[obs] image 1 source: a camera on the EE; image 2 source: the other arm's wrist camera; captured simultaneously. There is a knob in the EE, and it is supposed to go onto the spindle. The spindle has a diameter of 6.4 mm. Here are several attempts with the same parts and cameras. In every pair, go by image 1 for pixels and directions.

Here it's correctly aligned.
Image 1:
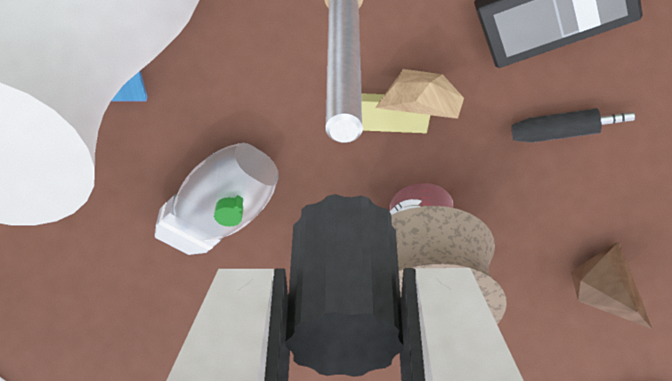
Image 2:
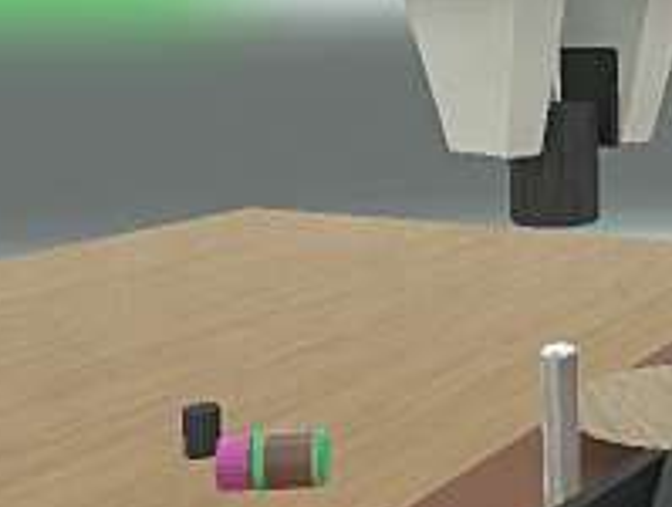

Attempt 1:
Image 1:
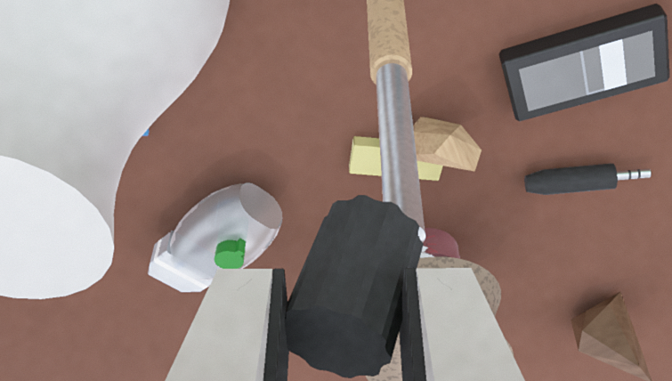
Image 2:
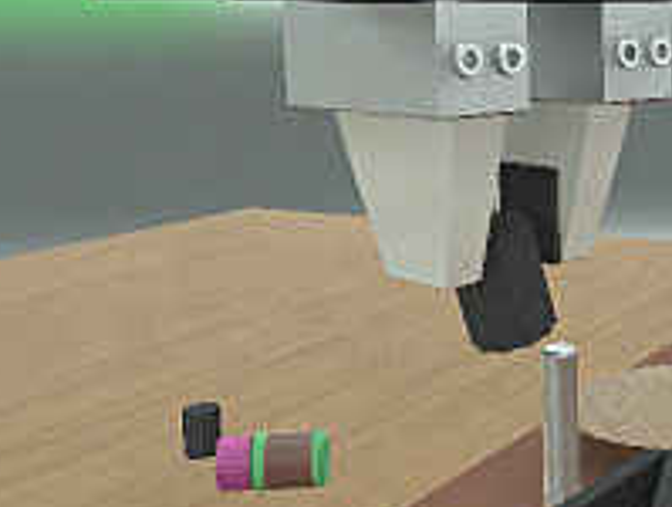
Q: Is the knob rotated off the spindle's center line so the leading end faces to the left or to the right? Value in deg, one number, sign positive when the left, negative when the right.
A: -16
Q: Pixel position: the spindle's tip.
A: (405, 240)
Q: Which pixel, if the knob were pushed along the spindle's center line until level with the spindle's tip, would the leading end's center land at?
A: (372, 217)
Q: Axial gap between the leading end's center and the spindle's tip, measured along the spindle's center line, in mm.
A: 3 mm

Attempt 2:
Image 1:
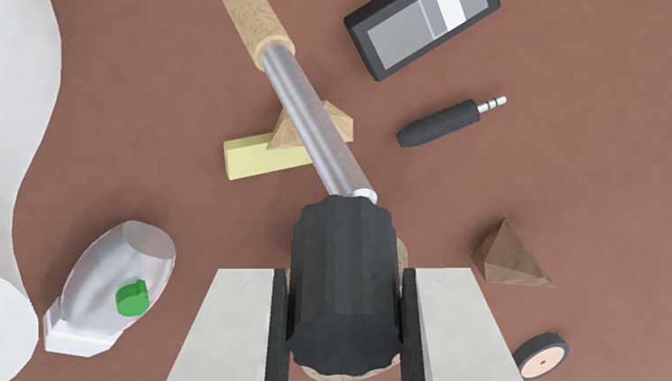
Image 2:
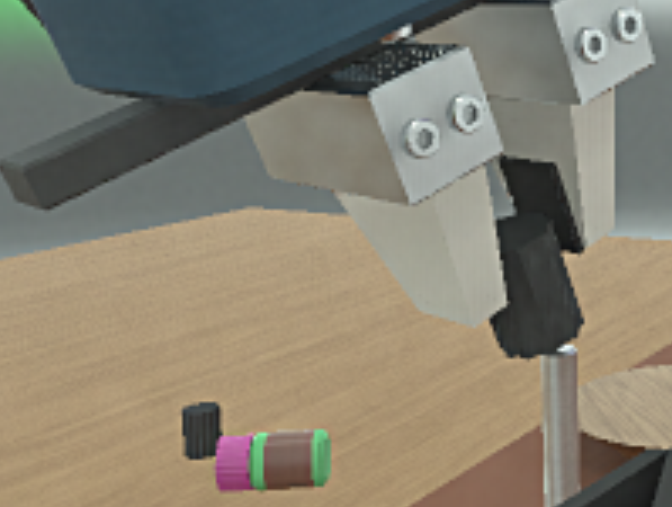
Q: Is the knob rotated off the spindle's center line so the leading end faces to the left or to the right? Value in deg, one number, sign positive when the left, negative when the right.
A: -20
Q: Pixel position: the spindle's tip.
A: (359, 207)
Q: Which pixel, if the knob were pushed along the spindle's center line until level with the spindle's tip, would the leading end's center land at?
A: (336, 214)
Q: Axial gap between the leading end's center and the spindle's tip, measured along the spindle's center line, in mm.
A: 3 mm

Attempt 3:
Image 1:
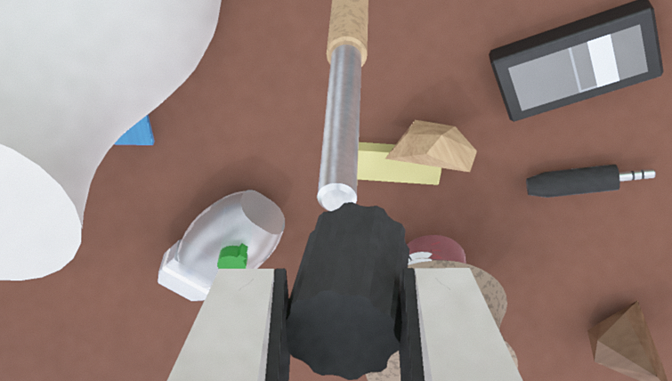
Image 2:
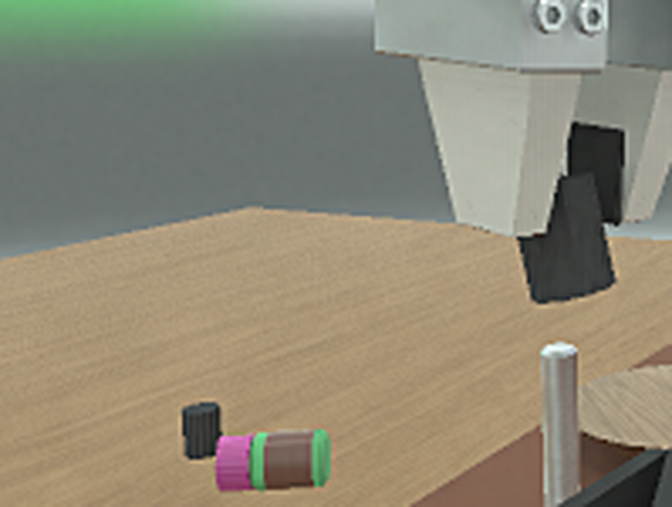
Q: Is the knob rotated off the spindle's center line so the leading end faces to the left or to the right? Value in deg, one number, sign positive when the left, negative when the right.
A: -6
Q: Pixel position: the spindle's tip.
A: (336, 201)
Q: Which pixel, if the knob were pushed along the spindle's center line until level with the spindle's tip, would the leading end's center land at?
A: (360, 202)
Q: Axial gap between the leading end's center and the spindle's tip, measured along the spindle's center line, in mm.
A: 9 mm

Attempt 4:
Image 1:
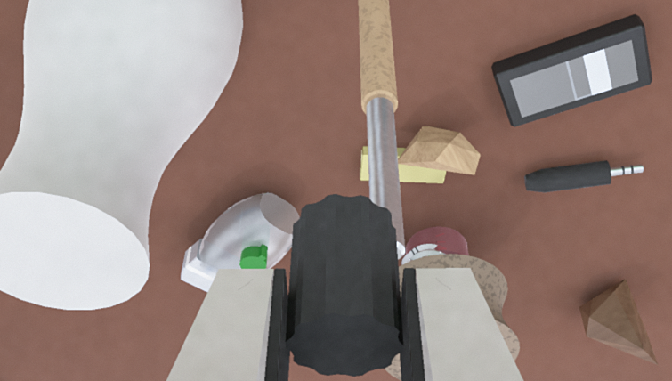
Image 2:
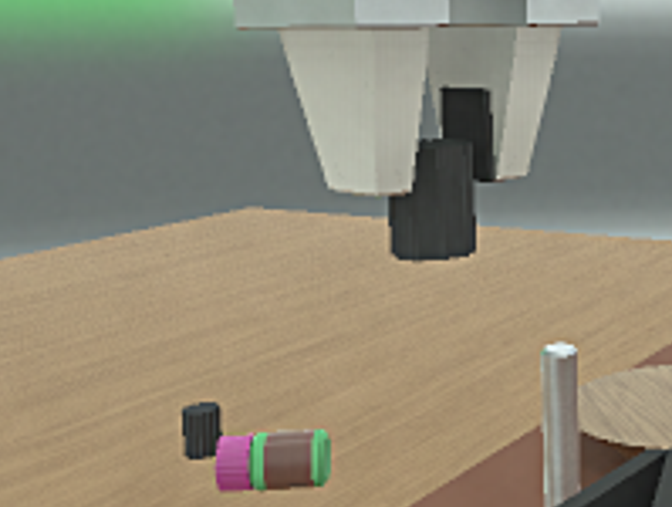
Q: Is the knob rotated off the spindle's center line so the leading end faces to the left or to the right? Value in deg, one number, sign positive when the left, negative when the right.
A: 0
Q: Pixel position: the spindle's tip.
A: (388, 254)
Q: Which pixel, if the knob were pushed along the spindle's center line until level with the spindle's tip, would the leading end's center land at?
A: (344, 159)
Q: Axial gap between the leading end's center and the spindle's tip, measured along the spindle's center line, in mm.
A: 15 mm

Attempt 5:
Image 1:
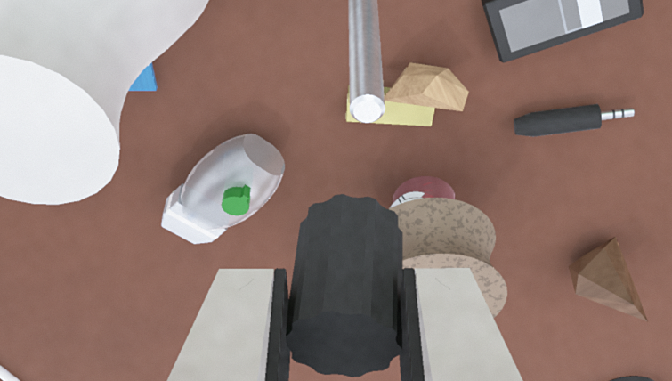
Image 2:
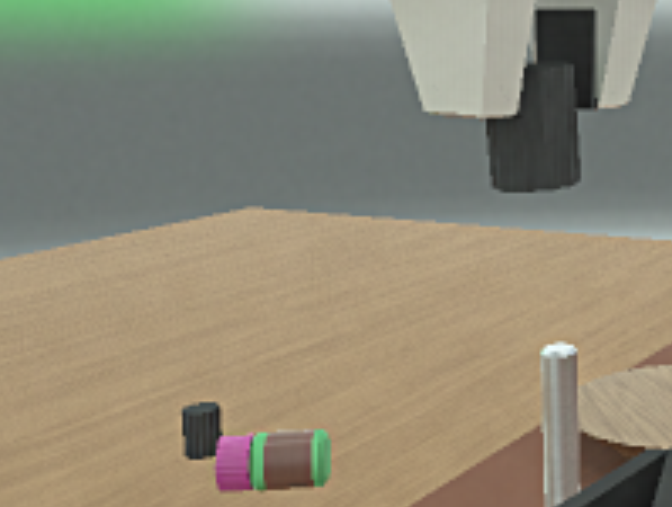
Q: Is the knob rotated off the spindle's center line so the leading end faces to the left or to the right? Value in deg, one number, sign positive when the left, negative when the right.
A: -4
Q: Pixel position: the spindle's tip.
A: (367, 111)
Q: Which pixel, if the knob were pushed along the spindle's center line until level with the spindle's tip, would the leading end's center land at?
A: (349, 107)
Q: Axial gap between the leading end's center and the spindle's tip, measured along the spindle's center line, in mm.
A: 30 mm
